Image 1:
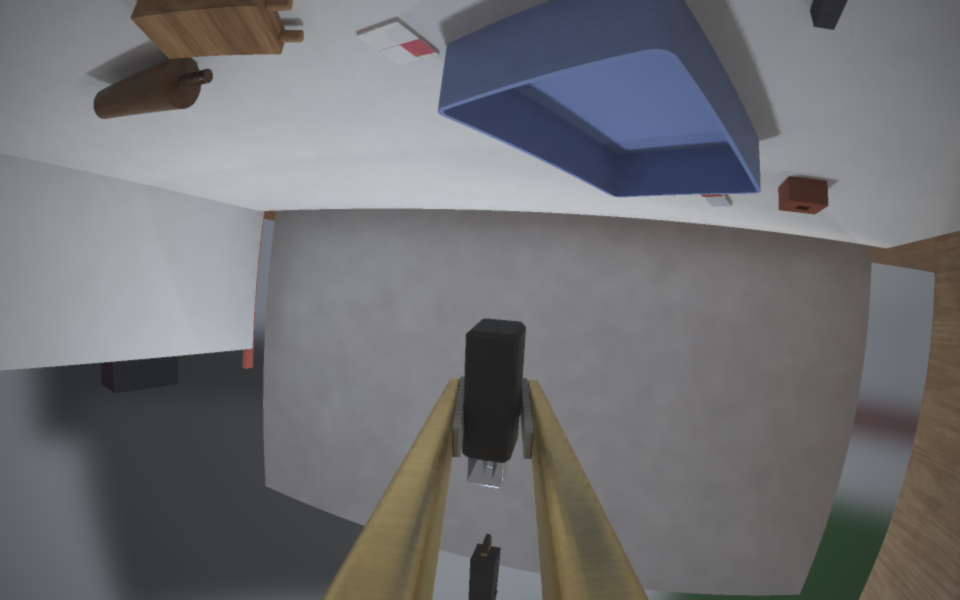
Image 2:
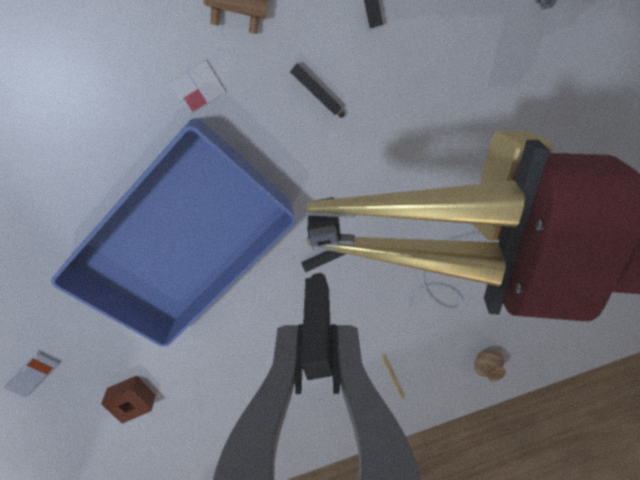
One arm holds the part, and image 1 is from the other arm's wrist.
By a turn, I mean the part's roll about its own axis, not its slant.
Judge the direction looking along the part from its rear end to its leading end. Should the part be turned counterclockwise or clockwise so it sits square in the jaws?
clockwise
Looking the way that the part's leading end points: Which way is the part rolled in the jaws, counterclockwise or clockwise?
counterclockwise
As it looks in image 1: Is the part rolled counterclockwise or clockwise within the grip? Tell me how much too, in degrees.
14° clockwise
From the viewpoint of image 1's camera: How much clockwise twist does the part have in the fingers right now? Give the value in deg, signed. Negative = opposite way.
14
